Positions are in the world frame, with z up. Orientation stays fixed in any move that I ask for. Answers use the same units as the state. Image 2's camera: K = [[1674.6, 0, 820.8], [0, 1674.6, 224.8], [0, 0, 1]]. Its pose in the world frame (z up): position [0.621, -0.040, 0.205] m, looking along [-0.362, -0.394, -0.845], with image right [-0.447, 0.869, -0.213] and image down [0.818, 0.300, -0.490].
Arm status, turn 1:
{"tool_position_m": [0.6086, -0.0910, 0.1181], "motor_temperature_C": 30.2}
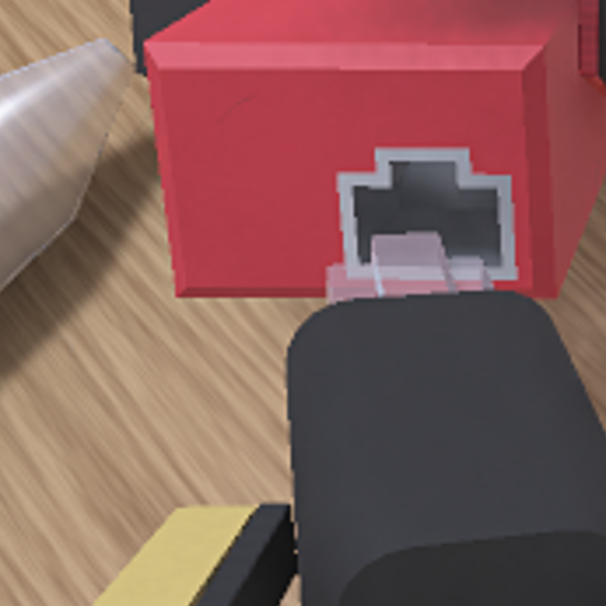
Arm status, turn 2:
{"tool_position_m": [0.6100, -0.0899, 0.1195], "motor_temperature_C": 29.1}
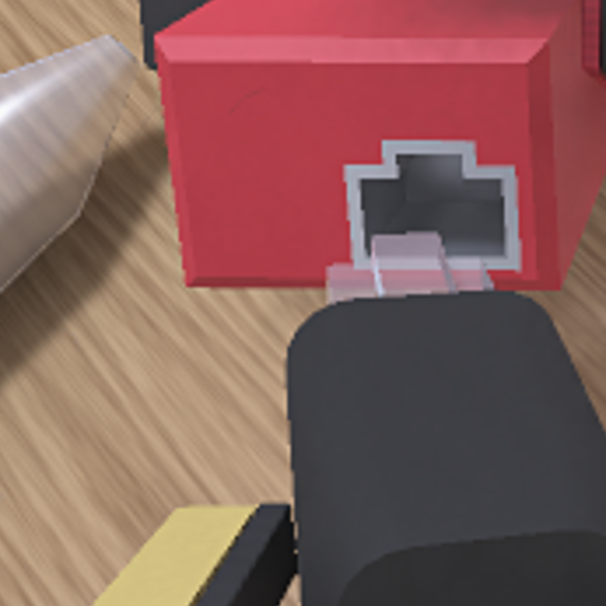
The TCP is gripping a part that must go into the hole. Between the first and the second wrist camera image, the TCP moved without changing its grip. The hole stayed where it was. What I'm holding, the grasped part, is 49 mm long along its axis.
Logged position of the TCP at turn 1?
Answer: [0.6086, -0.0910, 0.1181]
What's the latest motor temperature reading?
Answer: 29.1 C
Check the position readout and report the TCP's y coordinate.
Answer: -0.0899 m
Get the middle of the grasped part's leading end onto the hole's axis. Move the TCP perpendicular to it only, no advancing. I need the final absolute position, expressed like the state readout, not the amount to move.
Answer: [0.6093, -0.0909, 0.1209]
